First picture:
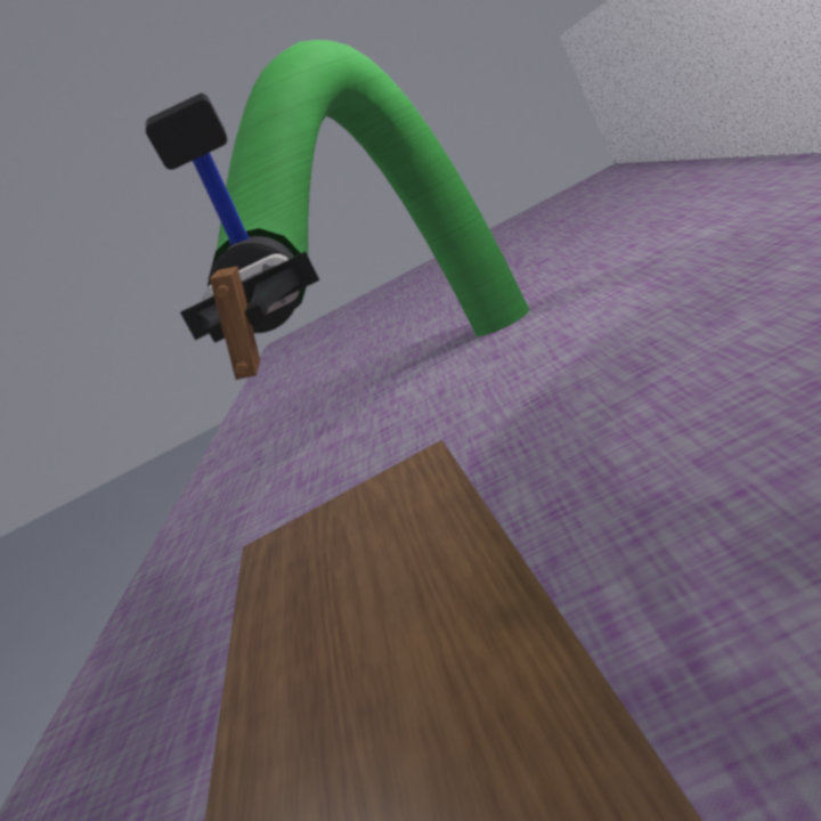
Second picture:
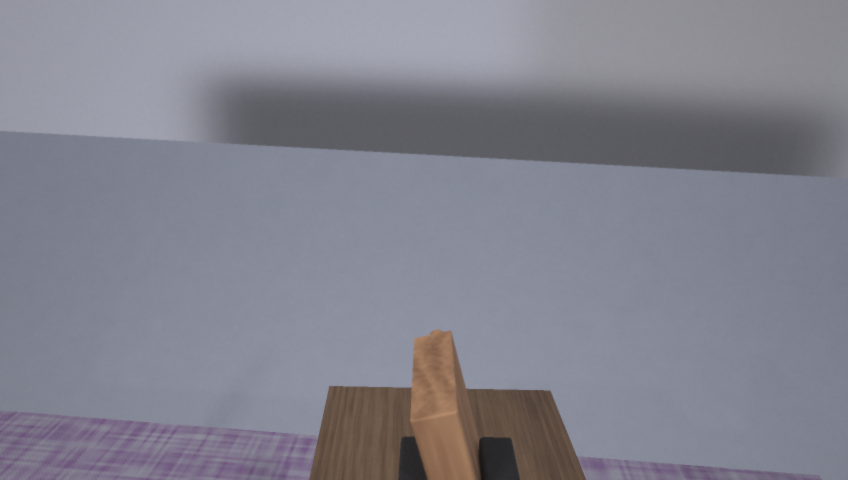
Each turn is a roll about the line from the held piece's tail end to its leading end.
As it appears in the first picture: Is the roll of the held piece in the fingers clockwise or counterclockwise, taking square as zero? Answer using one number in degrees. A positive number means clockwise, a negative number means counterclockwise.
14
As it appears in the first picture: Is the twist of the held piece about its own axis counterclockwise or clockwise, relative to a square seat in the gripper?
clockwise
